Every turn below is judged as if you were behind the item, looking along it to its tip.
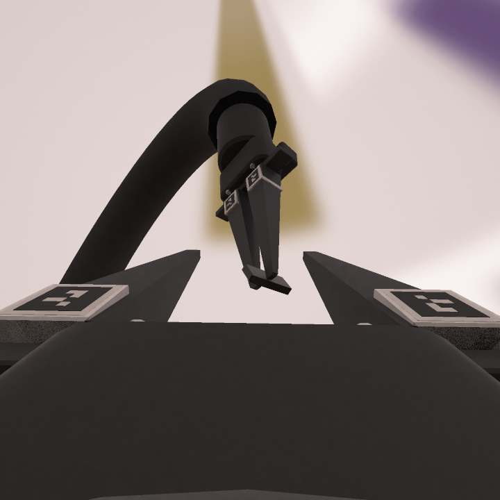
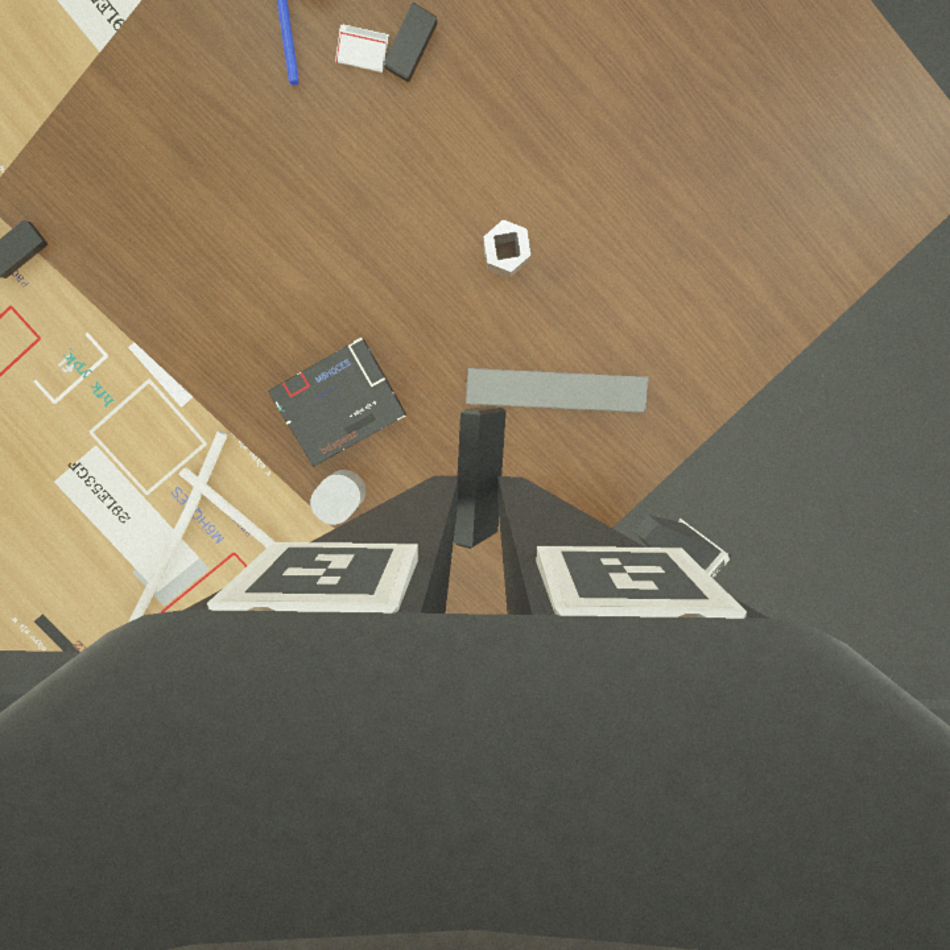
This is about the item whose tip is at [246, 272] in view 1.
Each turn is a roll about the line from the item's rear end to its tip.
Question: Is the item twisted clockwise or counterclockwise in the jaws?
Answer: clockwise

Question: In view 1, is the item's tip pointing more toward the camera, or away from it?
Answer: toward

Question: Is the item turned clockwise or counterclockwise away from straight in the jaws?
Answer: clockwise
